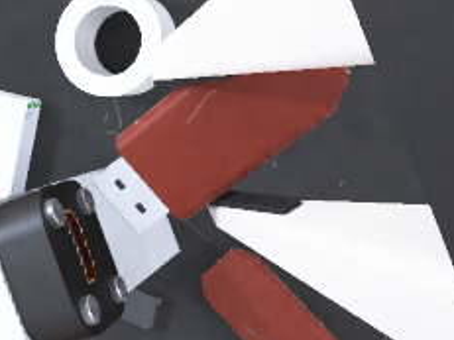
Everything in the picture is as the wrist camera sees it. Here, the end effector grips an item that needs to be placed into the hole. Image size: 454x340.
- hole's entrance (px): [80, 245]
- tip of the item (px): [116, 204]
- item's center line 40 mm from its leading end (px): [278, 79]
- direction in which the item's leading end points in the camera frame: [-0.69, 0.60, 0.41]
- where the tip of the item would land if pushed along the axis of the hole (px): [71, 220]
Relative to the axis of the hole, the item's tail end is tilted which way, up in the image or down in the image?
up
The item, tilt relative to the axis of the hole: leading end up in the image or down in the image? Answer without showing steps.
down
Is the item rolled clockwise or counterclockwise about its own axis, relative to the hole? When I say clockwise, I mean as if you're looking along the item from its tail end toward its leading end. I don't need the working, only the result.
counterclockwise
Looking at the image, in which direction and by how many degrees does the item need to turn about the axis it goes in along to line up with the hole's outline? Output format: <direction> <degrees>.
clockwise 14
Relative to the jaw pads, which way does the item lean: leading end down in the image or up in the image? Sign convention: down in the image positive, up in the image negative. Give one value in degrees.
18
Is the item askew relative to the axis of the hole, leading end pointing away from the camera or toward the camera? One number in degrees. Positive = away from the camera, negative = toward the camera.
5
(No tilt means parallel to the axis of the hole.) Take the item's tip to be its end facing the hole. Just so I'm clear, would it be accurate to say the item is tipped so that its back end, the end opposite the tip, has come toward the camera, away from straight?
Yes
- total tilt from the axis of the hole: 17°
